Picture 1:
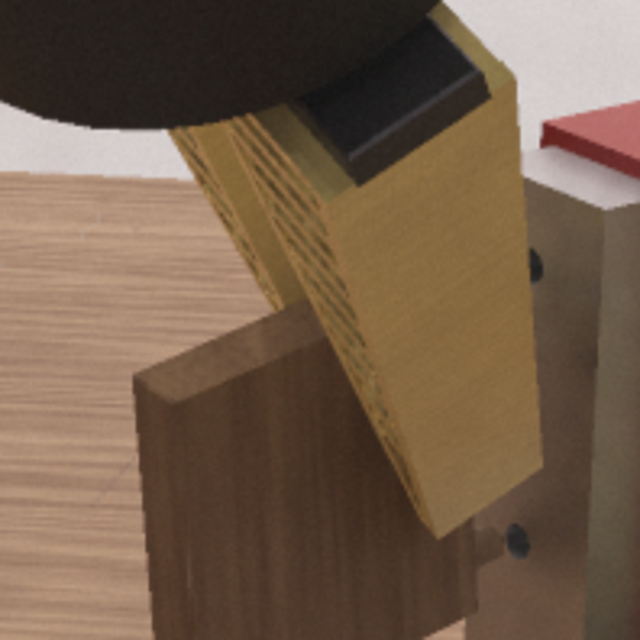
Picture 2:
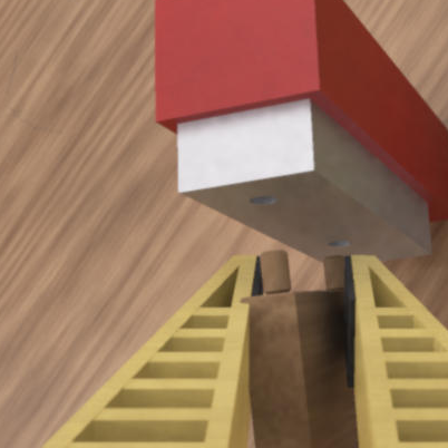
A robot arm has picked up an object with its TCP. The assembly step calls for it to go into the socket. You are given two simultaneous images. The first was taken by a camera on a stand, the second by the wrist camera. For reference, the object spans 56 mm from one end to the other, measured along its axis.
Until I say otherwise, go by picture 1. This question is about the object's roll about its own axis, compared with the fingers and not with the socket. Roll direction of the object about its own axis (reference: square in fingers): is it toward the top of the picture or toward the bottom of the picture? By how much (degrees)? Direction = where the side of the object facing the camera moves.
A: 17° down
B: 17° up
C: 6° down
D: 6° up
B
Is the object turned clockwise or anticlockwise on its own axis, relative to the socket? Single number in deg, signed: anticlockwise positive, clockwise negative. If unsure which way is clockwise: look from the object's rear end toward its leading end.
-4
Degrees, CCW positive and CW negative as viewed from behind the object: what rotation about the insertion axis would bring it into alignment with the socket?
4°
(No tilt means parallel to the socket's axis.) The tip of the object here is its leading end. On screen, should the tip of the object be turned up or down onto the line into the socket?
down
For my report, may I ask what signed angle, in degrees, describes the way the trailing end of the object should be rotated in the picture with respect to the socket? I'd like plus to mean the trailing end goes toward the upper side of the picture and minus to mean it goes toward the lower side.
+9°
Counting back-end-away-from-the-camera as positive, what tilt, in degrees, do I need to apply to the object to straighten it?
-4 degrees
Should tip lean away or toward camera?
away
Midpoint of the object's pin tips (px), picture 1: (490, 413)
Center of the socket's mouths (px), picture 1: (524, 405)
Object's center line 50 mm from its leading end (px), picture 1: (201, 548)
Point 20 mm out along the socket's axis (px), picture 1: (411, 434)
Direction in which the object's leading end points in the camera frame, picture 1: [0.79, -0.30, 0.53]
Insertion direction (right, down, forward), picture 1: [0.80, -0.14, 0.59]
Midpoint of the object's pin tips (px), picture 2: (306, 253)
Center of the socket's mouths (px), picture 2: (305, 224)
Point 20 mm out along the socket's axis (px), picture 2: (310, 326)
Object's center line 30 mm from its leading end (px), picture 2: (324, 411)
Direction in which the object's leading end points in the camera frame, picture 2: [-0.11, -0.98, 0.15]
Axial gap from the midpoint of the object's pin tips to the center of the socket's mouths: 6.0 mm
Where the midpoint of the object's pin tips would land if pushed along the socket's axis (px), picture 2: (304, 224)
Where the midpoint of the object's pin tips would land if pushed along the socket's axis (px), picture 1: (523, 404)
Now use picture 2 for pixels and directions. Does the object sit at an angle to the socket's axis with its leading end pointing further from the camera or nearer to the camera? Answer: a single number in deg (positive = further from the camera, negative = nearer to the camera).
-9
